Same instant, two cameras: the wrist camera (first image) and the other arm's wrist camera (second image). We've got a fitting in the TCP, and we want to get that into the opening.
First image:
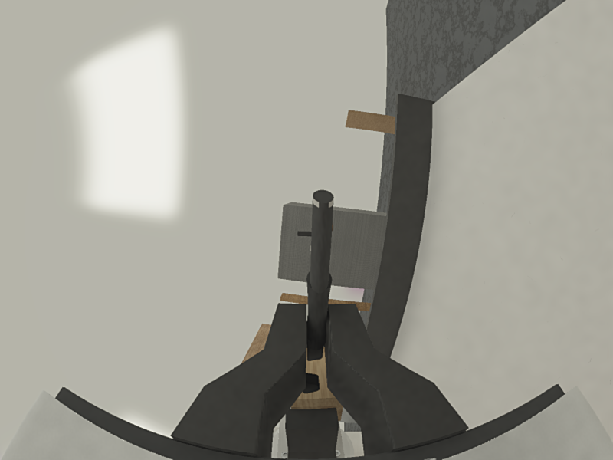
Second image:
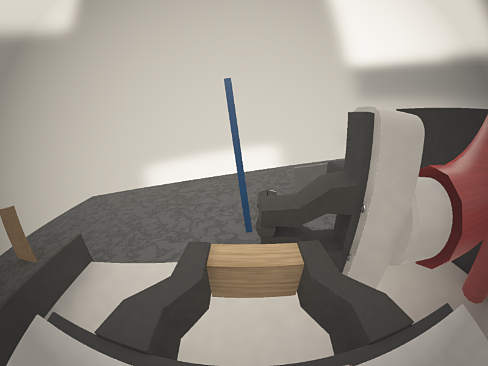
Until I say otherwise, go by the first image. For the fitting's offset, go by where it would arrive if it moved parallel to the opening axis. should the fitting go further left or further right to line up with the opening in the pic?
further left
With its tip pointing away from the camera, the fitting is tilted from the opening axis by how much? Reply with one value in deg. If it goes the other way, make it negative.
8
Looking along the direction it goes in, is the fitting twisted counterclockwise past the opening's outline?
No.
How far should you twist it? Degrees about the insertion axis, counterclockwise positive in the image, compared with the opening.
+4
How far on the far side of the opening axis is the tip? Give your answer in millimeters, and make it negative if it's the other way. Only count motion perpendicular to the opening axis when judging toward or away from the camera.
0
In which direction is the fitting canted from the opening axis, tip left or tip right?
left
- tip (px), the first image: (314, 350)
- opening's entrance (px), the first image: (310, 382)
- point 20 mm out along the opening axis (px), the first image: (310, 349)
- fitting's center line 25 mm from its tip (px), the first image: (318, 299)
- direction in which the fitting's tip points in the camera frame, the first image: [-0.02, 0.93, 0.37]
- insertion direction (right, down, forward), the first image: [0.01, 0.97, 0.24]
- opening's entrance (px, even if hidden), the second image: (269, 254)
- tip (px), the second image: (265, 232)
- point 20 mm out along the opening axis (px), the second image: (265, 230)
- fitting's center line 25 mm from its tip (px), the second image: (266, 211)
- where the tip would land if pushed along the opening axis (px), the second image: (269, 256)
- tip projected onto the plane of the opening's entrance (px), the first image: (314, 383)
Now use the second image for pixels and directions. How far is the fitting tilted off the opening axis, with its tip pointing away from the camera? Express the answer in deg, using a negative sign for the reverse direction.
-3
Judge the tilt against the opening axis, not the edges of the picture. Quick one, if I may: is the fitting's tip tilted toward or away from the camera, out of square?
Toward
